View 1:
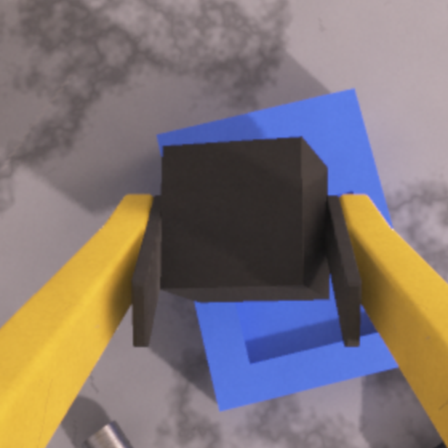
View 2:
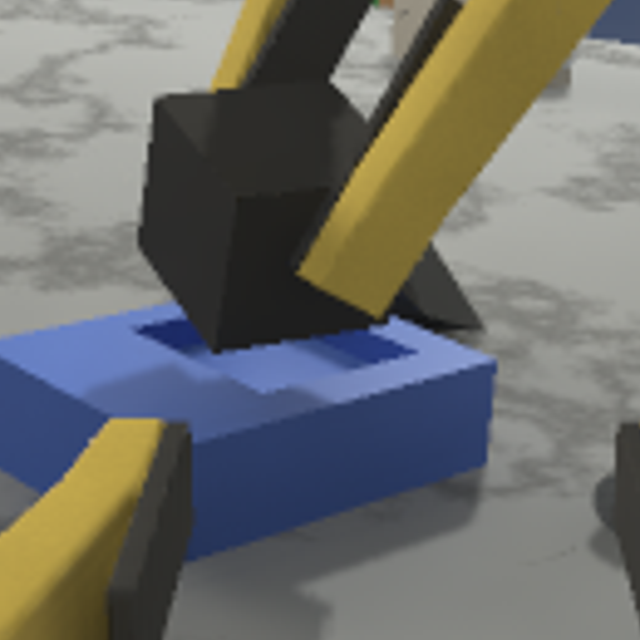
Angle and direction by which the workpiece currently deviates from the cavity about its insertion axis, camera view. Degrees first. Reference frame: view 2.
14° clockwise
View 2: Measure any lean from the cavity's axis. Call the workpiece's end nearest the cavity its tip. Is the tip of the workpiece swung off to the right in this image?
No.
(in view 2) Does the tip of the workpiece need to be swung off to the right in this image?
Yes.
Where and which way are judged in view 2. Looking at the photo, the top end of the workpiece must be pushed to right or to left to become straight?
left
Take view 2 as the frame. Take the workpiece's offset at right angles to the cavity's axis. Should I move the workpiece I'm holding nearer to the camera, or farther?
I should move it farther.
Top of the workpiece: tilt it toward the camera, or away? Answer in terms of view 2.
Away
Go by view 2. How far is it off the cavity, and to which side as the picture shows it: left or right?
2.3 mm to the left
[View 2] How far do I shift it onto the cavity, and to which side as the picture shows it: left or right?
2.3 mm to the right
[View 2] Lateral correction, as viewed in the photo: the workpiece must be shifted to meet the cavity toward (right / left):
Right
